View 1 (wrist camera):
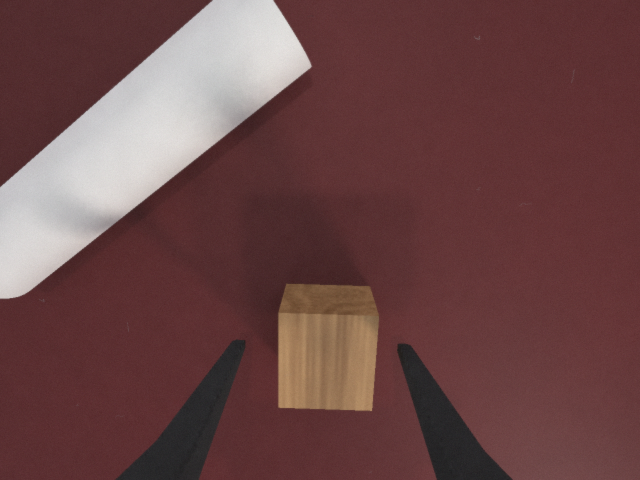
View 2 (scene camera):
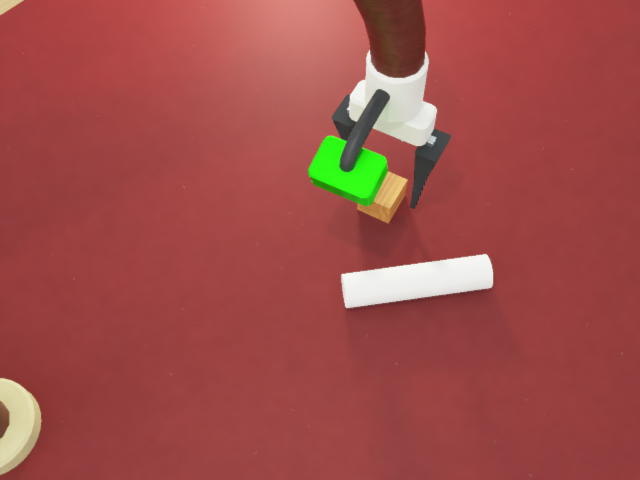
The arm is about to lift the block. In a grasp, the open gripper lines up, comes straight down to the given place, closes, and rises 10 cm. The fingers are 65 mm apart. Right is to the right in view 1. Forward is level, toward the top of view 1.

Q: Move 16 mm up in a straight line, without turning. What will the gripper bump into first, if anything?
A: Nothing
